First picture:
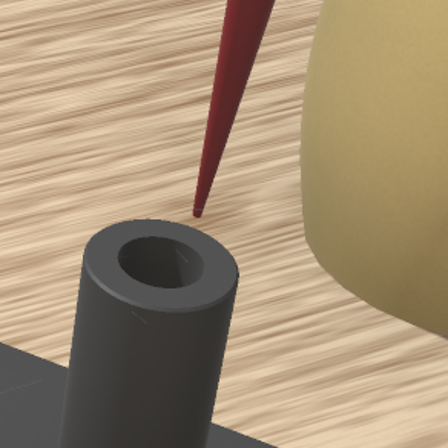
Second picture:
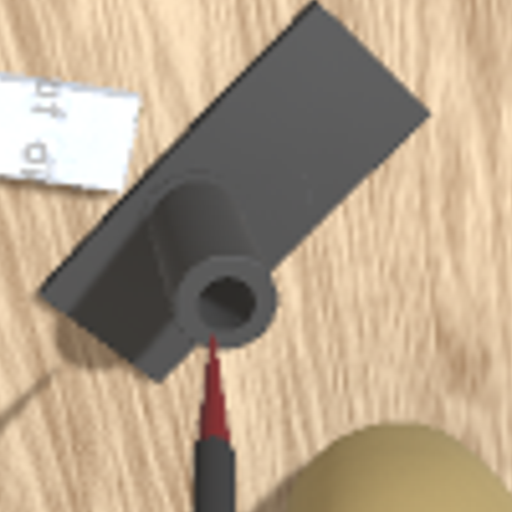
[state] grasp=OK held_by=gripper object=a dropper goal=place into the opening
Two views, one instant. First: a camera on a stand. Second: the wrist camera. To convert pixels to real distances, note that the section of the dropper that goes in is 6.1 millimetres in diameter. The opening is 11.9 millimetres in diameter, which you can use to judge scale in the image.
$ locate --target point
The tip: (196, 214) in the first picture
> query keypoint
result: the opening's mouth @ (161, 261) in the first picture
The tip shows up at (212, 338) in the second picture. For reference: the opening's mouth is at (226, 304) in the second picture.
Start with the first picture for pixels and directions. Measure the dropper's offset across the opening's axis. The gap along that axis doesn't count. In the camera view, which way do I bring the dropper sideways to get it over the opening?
To the left
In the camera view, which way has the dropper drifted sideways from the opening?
To the right
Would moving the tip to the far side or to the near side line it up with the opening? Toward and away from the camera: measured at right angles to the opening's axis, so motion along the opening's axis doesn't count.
far side
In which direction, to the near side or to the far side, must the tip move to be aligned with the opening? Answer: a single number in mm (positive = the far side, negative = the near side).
3.1
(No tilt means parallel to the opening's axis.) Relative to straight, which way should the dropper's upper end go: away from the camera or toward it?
Its upper end should go away from the camera.
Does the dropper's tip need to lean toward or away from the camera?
It needs to lean toward the camera.
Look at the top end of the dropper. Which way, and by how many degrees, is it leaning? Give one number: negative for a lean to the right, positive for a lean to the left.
-3.0°
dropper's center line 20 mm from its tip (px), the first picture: (225, 100)
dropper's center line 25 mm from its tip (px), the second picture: (213, 400)
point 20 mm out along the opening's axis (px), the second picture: (244, 350)
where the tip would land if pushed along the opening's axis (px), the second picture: (204, 313)
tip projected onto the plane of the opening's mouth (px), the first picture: (185, 279)
